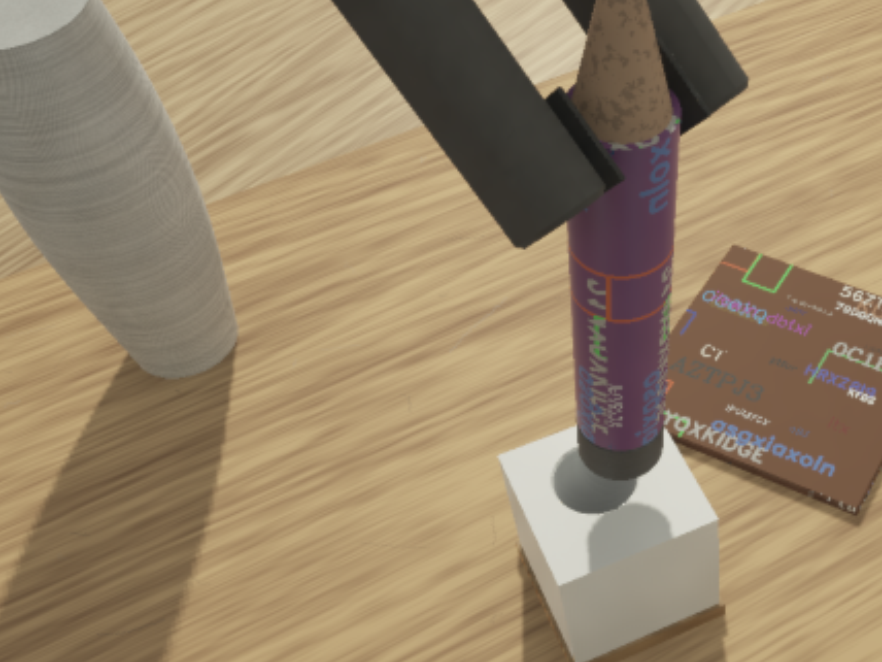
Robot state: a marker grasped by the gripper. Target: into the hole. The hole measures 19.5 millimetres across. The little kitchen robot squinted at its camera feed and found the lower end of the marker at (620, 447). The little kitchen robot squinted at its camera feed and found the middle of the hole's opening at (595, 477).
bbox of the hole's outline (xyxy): [552, 444, 637, 513]
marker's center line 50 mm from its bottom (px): (621, 299)
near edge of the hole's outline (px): (599, 512)
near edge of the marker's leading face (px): (625, 479)
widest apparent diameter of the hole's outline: 84 px
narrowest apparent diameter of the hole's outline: 68 px
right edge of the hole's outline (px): (636, 471)
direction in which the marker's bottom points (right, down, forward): [-0.09, 0.58, 0.81]
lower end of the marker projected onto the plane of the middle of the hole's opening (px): (624, 478)

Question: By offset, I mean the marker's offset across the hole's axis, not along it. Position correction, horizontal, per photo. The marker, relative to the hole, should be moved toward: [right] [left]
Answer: Left

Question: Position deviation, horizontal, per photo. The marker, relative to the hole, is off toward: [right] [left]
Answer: Right

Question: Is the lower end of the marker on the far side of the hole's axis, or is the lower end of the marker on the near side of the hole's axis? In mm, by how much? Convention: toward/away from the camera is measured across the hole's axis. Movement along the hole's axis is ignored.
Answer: near side, 1.4 mm

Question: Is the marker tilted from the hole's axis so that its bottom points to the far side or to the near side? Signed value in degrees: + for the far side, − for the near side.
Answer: 2.8

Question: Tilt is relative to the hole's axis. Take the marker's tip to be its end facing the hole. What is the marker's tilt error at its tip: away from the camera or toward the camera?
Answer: The tip is off by 2.8° away from the camera.

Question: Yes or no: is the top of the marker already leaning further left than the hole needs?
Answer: no

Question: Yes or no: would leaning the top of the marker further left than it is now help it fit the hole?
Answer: yes
